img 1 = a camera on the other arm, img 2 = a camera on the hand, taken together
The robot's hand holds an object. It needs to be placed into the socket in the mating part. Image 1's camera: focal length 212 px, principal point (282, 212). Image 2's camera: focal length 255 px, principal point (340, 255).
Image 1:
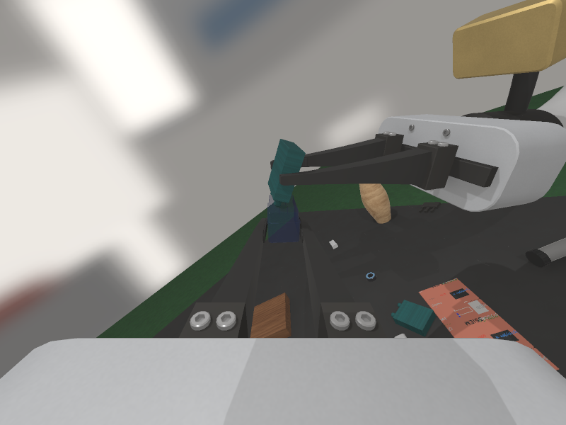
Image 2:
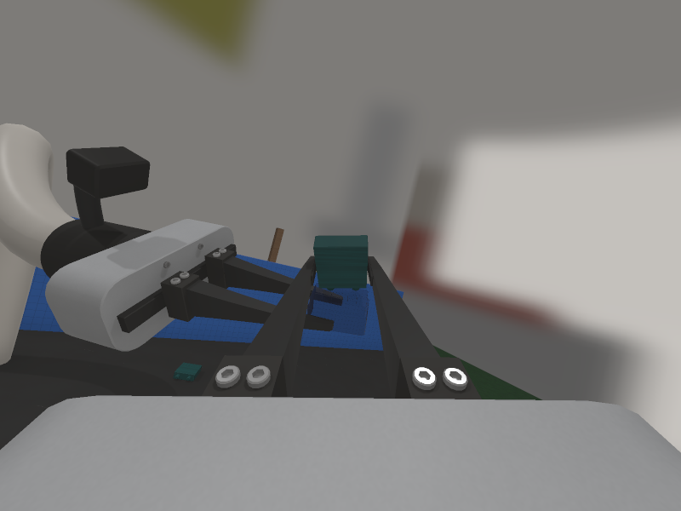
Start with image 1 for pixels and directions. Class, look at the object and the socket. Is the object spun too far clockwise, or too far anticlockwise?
anticlockwise
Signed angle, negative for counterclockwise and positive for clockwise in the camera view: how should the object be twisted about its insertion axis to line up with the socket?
7.2°
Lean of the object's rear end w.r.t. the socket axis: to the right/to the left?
right
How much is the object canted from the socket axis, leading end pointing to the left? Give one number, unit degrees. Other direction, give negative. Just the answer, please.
16.4
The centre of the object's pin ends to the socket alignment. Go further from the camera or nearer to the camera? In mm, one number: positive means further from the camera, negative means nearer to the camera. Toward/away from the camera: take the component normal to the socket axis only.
-1
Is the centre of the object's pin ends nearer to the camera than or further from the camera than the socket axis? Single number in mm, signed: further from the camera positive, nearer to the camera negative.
1
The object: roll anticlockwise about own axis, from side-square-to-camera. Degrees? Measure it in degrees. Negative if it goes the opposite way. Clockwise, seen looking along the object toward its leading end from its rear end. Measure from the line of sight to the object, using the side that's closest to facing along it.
15.7
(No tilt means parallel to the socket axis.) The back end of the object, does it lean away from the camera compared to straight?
No
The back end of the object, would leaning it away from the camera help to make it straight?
Yes
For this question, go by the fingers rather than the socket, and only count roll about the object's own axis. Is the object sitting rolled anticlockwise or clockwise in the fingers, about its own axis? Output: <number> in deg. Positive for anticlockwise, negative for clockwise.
-1.4
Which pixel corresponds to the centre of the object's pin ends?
(275, 200)
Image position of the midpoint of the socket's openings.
(282, 202)
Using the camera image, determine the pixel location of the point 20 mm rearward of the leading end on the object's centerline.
(282, 176)
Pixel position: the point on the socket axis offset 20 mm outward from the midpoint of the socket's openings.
(282, 177)
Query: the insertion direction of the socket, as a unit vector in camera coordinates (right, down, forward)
[0.00, 0.92, 0.40]
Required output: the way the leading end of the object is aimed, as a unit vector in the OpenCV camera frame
[-0.29, 0.86, 0.42]
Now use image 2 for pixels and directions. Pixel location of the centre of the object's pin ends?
(343, 288)
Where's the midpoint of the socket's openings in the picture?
(339, 294)
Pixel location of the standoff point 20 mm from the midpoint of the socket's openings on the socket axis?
(341, 269)
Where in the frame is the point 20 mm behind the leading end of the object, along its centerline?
(342, 268)
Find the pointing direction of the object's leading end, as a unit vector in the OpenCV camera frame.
[0.04, 0.74, 0.67]
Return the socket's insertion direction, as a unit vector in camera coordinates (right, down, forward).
[-0.07, 0.89, 0.45]
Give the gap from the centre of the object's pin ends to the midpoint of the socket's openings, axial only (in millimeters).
2 mm
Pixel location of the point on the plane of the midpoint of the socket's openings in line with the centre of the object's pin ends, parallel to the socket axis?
(343, 290)
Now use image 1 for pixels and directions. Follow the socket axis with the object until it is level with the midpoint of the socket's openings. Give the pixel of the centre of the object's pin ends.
(275, 202)
